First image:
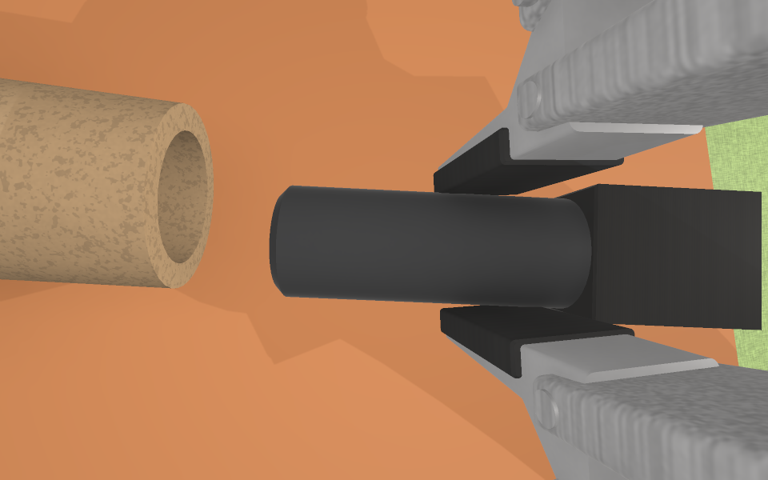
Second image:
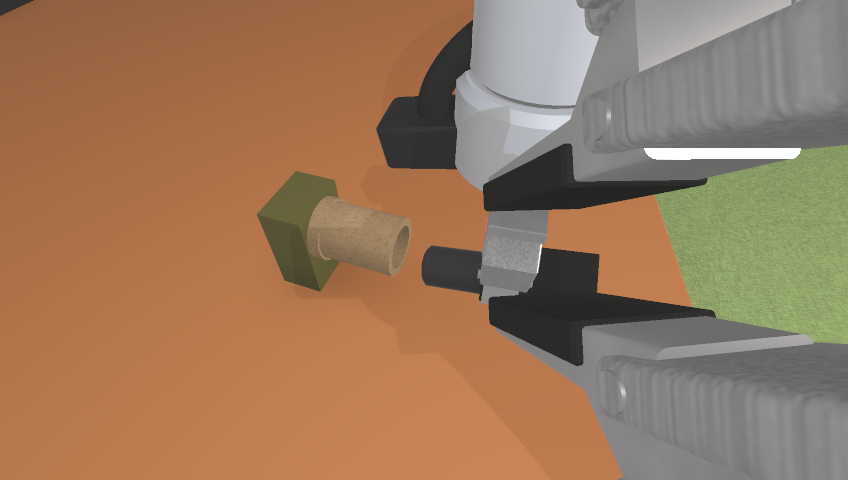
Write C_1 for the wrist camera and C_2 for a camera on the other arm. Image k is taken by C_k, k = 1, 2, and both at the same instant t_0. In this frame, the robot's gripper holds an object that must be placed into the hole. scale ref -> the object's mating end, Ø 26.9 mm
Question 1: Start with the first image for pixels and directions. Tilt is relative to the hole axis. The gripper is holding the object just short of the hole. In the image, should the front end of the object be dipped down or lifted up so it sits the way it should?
up

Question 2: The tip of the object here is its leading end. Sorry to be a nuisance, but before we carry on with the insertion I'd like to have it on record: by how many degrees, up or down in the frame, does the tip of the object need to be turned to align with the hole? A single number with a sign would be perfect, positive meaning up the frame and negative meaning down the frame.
+2°

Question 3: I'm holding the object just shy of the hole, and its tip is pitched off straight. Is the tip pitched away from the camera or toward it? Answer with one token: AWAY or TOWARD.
AWAY

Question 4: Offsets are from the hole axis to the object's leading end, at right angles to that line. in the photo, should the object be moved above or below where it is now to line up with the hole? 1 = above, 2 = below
1

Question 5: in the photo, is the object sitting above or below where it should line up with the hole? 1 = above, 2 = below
2

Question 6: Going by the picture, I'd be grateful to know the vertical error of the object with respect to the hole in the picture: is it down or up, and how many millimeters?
Down, 8.1 mm
